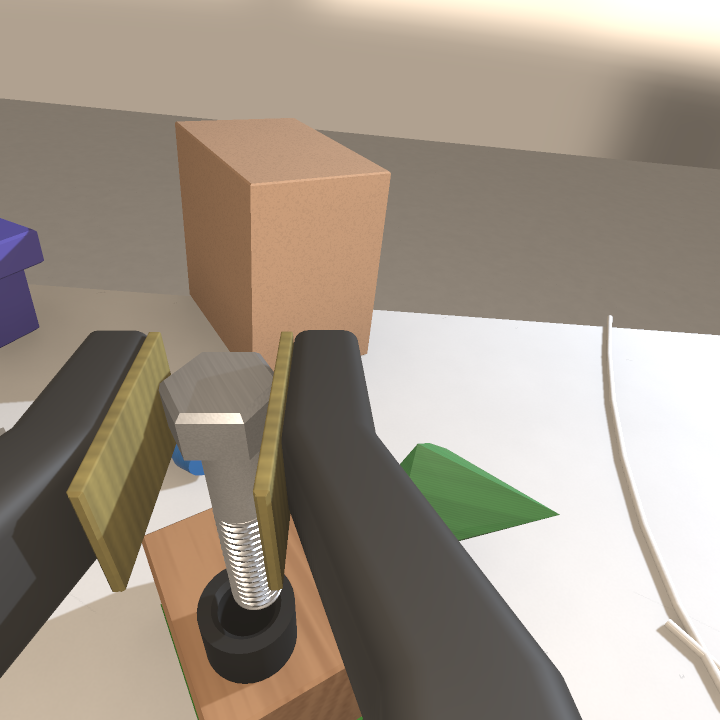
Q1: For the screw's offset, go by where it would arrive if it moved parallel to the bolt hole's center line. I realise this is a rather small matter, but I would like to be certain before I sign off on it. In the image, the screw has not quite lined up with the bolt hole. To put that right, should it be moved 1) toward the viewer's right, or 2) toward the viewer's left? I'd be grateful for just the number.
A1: 2
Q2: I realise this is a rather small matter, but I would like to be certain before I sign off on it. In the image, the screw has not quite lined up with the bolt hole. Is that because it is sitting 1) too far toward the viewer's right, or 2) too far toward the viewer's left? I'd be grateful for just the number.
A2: 1
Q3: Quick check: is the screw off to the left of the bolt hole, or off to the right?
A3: It's off to the right.
